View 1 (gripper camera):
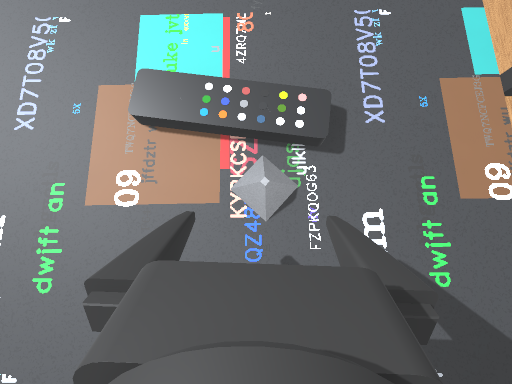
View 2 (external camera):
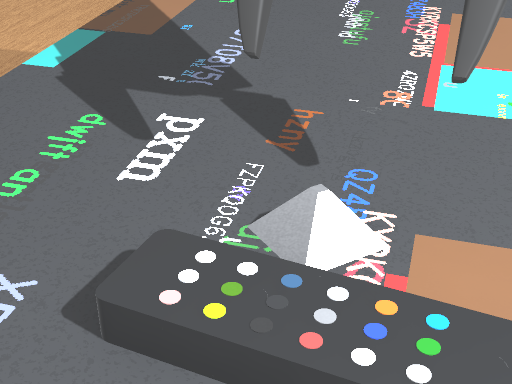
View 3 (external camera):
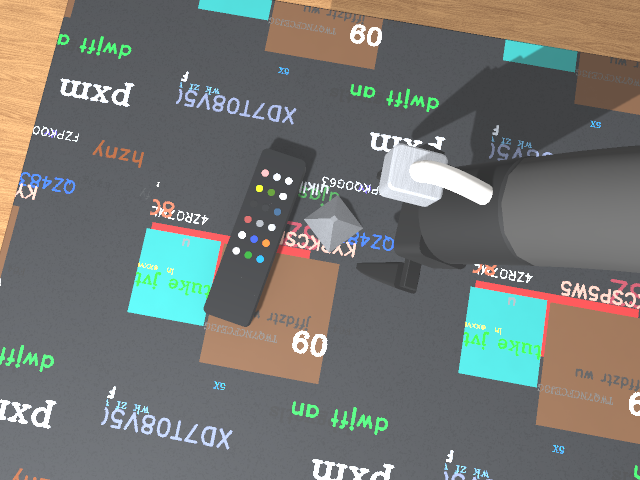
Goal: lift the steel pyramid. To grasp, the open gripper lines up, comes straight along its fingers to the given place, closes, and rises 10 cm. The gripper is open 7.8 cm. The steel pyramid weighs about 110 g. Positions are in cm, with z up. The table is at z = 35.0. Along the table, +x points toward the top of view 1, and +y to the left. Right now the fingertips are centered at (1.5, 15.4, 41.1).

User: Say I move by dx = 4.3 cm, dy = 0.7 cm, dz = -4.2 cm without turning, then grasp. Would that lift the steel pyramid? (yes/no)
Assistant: no

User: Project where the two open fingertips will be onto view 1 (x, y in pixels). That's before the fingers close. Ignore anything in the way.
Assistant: (201, 166) and (300, 169)

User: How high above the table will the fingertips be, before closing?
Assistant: 1.9 cm

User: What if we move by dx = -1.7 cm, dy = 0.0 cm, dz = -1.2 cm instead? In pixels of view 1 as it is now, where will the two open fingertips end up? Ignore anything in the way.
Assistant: (198, 245) and (322, 249)

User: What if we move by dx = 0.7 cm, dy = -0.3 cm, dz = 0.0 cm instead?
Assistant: (200, 203) and (331, 207)

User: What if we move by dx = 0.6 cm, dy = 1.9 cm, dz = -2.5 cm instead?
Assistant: (176, 211) and (288, 214)

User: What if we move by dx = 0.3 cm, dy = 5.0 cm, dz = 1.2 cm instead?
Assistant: (99, 207) and (240, 212)
